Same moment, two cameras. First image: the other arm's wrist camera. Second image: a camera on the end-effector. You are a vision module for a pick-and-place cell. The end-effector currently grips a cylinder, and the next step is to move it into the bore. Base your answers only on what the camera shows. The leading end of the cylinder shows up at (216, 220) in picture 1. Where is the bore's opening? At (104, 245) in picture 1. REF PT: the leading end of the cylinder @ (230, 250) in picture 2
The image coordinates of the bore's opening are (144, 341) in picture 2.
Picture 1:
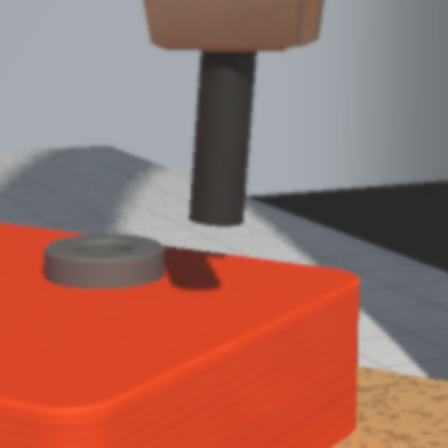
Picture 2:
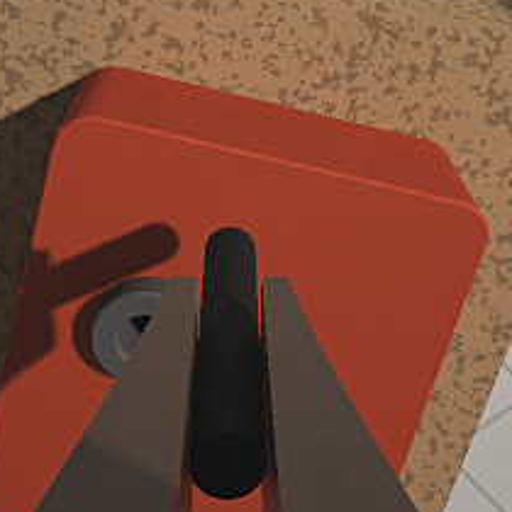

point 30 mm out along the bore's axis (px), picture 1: (101, 15)
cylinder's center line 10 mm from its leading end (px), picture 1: (222, 136)
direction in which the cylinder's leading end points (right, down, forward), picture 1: [-0.08, 0.98, 0.20]
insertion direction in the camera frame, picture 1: [-0.01, 0.98, 0.18]
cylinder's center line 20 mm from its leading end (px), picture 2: (228, 347)
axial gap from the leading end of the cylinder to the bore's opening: 6.9 mm
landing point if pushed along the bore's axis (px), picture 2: (230, 221)
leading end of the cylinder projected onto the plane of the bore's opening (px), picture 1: (215, 277)
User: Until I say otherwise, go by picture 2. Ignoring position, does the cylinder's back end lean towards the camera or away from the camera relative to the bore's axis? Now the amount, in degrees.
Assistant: towards, 4°
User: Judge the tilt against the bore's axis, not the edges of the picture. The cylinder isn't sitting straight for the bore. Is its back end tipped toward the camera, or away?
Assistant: Toward
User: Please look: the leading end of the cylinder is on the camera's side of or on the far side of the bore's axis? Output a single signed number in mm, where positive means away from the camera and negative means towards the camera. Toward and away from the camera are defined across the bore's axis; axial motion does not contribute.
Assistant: -20.2
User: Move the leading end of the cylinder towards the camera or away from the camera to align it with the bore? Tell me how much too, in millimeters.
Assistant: away, 20.2 mm
